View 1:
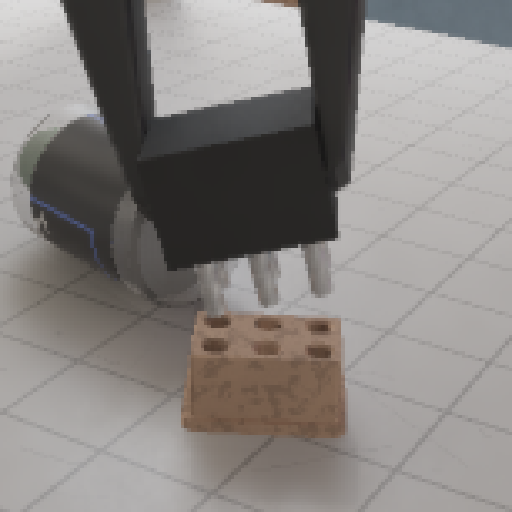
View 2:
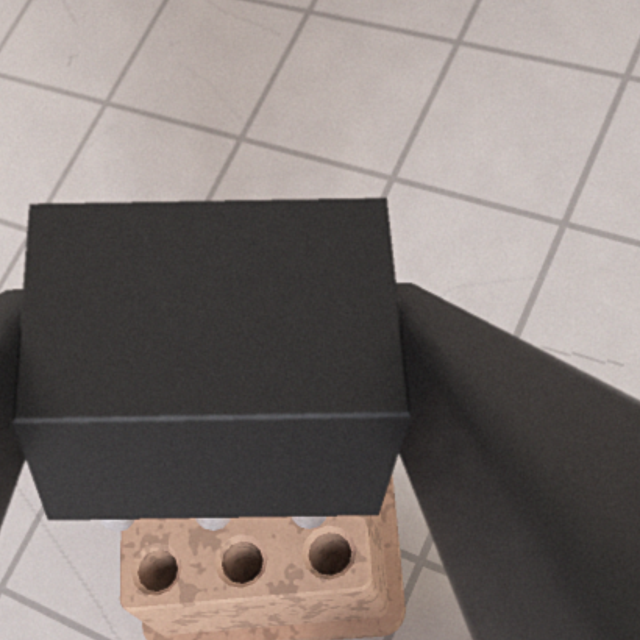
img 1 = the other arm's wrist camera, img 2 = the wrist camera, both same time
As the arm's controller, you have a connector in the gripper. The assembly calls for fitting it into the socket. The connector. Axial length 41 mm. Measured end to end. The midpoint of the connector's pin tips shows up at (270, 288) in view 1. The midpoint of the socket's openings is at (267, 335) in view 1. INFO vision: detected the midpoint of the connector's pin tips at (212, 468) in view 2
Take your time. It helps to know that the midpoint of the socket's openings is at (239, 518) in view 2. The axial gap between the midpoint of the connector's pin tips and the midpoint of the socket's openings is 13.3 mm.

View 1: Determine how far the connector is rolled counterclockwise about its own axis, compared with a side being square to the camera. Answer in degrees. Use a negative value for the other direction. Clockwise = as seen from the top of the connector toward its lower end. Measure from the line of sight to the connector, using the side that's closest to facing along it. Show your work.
Across its lower end, its midline runs from (212, 299) to (329, 277)
Square to the camera, that would run from (212, 303) to (329, 273)
So it's rolled about 8° clockwise
Answer: -8
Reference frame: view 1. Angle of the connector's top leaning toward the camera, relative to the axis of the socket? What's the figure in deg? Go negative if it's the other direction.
3
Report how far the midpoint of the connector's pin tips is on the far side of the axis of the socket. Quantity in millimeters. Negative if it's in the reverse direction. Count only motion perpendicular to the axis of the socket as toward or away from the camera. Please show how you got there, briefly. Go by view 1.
View 1: lower end at (270, 288), socket at (267, 335)
View 2: lower end at (212, 468), socket at (239, 518)
Let g be the gap along the axis, d the offset away from view 1's camera, and s the offset to the right in view 1
s ≈ 0.1 mm
In view 1 it looks 10.6 mm out along the axis: 0.88 g + 0.47 d = 10.6
In view 2 it looks 7.1 mm out along the axis: 0.38 g - 0.75 d + 0.54 s = 7.1
Solving: g = 13.4 mm, d = -2.6 mm
Answer: -2.6
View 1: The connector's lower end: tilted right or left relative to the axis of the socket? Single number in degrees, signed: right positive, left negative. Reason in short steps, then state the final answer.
Lower end at (270, 288)
30 mm back along its center line: (239, 168)
If it were straight, that would be at (276, 163)
The difference has a component of 36.7 px left
At about 4.66 px/mm, that's 36.7 / 4.66 = 7.9 mm
Its top leans asin(7.9 / 30) = 15° that way, so its lower end points right
Answer: 15
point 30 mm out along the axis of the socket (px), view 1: (273, 216)
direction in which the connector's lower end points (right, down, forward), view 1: [0.20, 0.81, 0.56]
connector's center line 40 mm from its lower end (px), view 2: (209, 309)
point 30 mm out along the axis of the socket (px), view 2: (175, 441)
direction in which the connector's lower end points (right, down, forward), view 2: [0.01, 0.49, 0.87]
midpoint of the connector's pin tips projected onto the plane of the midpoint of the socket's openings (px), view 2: (238, 500)
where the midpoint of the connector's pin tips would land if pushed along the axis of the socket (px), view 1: (268, 340)
